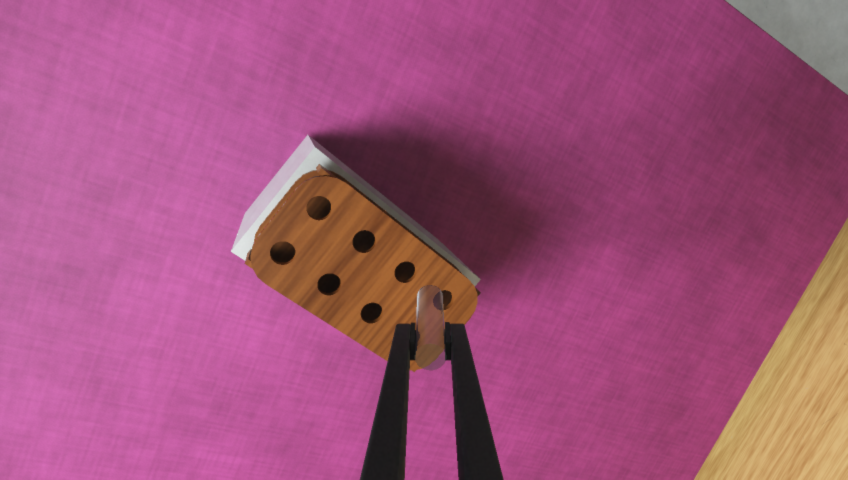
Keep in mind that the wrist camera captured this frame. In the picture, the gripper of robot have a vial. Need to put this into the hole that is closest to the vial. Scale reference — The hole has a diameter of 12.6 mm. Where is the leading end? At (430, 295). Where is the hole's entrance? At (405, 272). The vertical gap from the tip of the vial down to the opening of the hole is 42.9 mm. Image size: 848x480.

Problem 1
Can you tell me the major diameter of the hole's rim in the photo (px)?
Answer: 23 px
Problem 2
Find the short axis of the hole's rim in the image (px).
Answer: 21 px
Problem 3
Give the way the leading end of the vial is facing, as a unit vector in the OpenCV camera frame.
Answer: [0.01, -0.37, 0.93]
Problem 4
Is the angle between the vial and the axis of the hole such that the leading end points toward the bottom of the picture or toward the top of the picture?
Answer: up
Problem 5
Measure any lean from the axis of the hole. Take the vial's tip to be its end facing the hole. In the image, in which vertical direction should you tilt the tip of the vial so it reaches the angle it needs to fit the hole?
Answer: Down
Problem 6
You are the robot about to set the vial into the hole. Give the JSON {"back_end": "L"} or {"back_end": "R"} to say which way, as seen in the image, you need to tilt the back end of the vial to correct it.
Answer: {"back_end": "R"}
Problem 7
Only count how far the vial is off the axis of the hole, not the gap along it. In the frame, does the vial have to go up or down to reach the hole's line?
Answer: It has to go down in the frame.
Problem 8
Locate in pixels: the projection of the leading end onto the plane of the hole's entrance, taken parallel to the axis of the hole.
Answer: (408, 265)
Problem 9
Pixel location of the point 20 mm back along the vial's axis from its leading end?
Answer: (430, 317)
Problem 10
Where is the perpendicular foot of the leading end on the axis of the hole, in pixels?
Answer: (426, 303)
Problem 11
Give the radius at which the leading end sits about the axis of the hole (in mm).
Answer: 4 mm
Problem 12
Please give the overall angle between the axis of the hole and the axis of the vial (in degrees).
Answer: 16.6°
